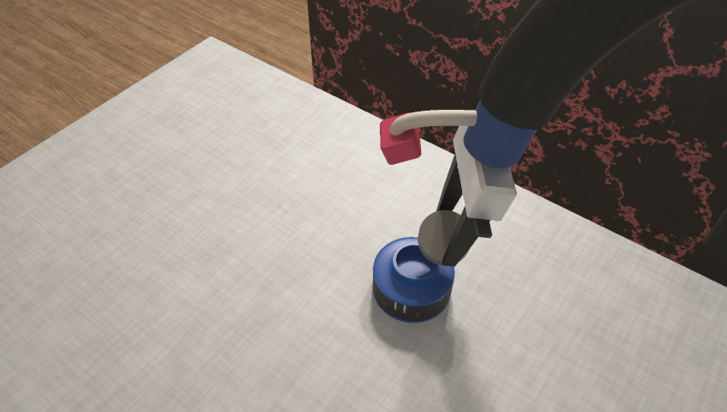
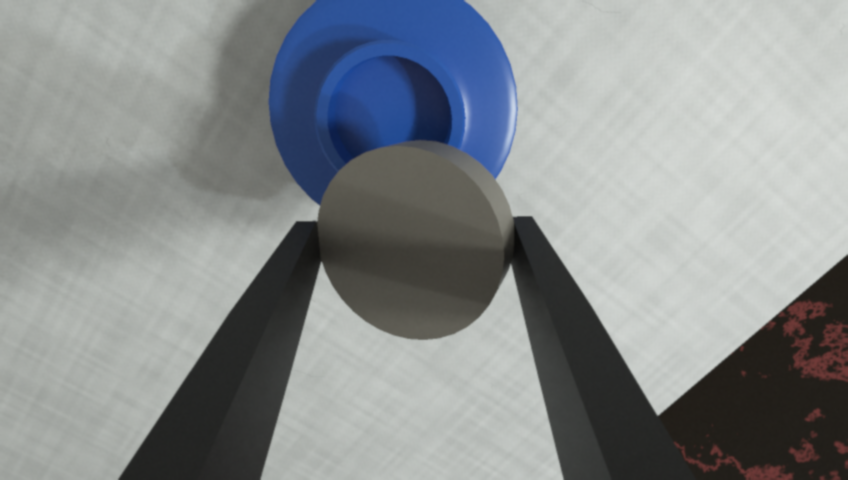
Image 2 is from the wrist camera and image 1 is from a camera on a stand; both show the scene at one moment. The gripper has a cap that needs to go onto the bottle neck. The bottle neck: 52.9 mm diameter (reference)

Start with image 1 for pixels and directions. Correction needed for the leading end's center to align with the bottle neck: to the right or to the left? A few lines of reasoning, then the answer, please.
Leading end at (444, 240), bottle neck at (414, 260)
Gap along the axis ≈ 22.3 mm
Pushed straight on, it lands at (442, 251)
Its miss has a component of 25.8 px to the right
Scale that way ≈ 0.87 px/mm
Offset = 25.8 / 0.87 = 29.7 mm
Answer: Left
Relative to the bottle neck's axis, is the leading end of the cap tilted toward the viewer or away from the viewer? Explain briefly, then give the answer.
Leading end at (444, 240)
10 mm back along its center line: (445, 237)
If it were straight, that would be at (445, 234)
The difference has a component of 2.5 px toward the viewer
At about 0.71 px/mm, that's 2.5 / 0.71 = 3.5 mm
Its tail end leans asin(3.5 / 10) = 20° that way, so its leading end points away from the viewer
Answer: Away
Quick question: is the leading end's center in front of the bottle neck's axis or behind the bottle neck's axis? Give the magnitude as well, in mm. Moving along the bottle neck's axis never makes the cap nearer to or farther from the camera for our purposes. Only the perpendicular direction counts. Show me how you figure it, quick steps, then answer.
Leading end at (444, 240), bottle neck at (414, 260)
Gap along the axis ≈ 22.3 mm
Pushed straight on, it lands at (442, 251)
Its miss has a component of 12.8 px away from the viewer
Scale that way ≈ 0.7 px/mm
Offset = 12.8 / 0.7 = 18.3 mm
Answer: Behind, 18.3 mm
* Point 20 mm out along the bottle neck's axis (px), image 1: (416, 249)
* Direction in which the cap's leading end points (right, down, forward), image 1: [0.05, 0.34, 0.94]
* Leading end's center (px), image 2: (424, 232)
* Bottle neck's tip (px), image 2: (389, 122)
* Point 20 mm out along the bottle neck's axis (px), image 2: (385, 130)
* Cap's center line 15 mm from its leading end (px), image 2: (406, 246)
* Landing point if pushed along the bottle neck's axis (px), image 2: (424, 211)
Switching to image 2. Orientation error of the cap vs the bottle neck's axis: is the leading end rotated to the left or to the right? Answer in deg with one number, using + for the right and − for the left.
21
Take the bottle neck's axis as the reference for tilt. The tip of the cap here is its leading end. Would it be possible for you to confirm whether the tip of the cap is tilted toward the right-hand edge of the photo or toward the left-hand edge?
It is tilted toward the right-hand edge.
